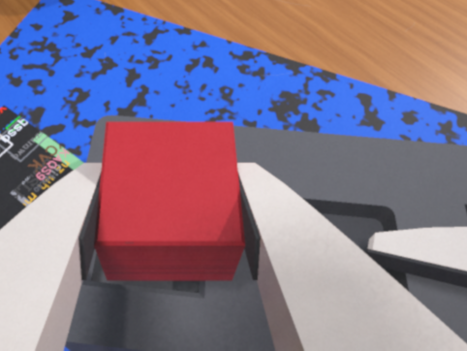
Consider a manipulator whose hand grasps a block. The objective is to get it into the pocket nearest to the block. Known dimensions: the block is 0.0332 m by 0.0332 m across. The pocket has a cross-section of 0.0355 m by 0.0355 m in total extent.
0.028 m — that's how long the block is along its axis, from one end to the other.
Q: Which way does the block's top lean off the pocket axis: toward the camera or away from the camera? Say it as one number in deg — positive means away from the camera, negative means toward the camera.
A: 0.6
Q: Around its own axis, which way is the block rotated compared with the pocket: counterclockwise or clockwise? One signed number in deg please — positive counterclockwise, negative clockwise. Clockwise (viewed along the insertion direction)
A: 6.2
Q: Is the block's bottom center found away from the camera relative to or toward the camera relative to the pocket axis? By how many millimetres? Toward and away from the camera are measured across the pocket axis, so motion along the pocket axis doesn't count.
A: Toward, 7.8 mm
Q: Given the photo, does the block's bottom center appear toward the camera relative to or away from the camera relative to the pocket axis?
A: Toward
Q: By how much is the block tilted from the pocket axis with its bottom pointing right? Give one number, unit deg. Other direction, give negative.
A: -0.5
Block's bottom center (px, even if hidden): (169, 222)
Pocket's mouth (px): (150, 232)
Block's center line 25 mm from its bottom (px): (169, 182)
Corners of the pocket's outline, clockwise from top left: (109, 181), (205, 191), (198, 291), (89, 279)
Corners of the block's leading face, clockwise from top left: (118, 174), (220, 174), (228, 278), (110, 278)
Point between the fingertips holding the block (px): (169, 177)
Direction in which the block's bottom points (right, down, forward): [0.00, 0.58, 0.81]
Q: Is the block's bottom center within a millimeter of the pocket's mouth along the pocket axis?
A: No
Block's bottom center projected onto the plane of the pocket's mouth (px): (170, 253)
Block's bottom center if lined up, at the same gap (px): (147, 199)
